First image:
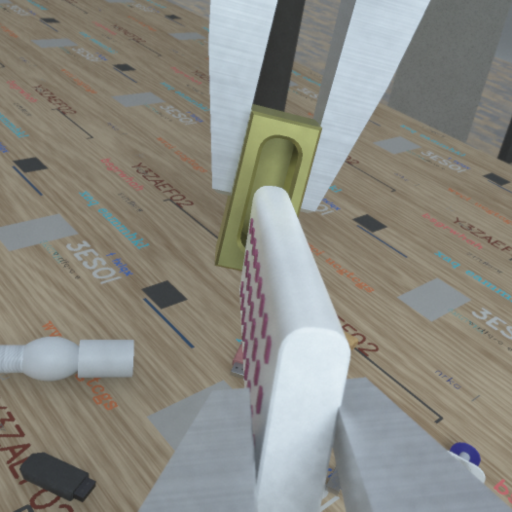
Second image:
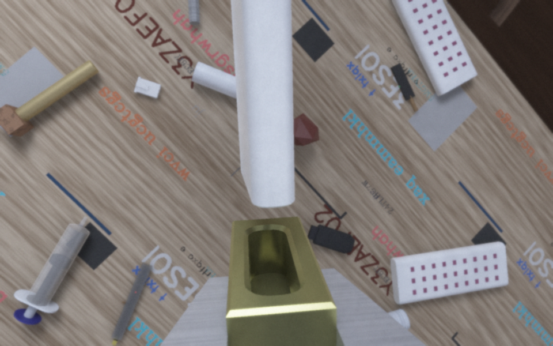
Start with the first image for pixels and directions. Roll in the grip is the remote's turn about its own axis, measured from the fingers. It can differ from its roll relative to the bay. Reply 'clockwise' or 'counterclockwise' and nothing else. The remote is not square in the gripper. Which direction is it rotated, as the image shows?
clockwise
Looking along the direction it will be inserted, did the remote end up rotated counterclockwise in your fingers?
No
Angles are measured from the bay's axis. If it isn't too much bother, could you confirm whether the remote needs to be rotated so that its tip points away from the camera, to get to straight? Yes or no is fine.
No
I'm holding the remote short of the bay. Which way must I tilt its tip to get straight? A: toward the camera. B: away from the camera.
A
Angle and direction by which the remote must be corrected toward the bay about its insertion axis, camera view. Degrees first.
5° clockwise
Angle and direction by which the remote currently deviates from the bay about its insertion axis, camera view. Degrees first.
5° counterclockwise
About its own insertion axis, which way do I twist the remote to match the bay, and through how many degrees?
Clockwise, through 5 degrees.
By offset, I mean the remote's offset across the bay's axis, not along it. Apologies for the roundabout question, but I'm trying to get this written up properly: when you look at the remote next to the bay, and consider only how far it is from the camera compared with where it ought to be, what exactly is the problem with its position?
It's too far from the camera
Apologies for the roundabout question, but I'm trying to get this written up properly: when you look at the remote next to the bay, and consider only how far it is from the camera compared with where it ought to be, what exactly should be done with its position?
Move it closer to the camera
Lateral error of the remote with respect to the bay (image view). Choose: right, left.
Left
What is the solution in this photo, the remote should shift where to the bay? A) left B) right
B
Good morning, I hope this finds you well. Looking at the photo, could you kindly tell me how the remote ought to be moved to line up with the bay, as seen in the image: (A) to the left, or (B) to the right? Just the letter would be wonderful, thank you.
B
